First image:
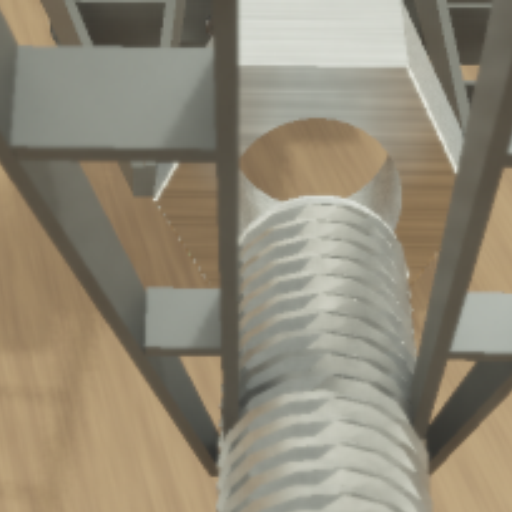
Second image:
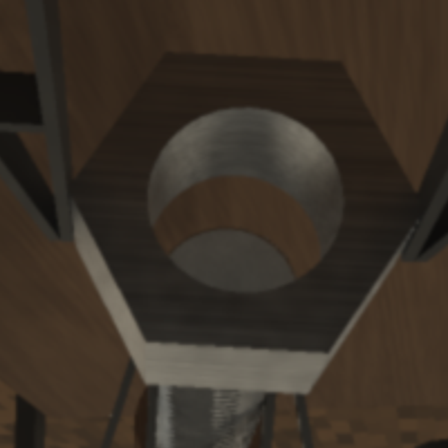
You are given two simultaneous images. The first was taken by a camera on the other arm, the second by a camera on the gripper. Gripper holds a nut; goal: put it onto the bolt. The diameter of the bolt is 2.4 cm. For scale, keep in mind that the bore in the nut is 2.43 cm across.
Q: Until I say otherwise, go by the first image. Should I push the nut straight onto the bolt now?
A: Yes. It's lined up and straight, so guide it straight on.
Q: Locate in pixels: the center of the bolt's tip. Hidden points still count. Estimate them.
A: [316, 275]
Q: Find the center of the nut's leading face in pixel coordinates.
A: [313, 204]
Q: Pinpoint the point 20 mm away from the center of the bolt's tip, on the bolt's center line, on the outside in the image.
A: [313, 194]
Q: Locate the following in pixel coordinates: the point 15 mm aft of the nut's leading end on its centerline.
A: [312, 148]
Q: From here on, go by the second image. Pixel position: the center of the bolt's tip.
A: [226, 296]
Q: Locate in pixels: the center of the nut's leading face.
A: [233, 256]
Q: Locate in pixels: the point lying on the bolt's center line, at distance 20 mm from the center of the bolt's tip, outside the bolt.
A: [235, 250]
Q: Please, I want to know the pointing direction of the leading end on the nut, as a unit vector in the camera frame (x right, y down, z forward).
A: [0.03, 0.18, 0.98]
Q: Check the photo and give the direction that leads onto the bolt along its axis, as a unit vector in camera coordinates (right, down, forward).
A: [0.03, 0.18, 0.98]
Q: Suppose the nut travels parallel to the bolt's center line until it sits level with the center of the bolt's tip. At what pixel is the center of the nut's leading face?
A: [226, 296]
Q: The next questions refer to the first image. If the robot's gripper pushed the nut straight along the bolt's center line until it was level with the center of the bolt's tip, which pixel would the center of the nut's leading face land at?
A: [316, 275]
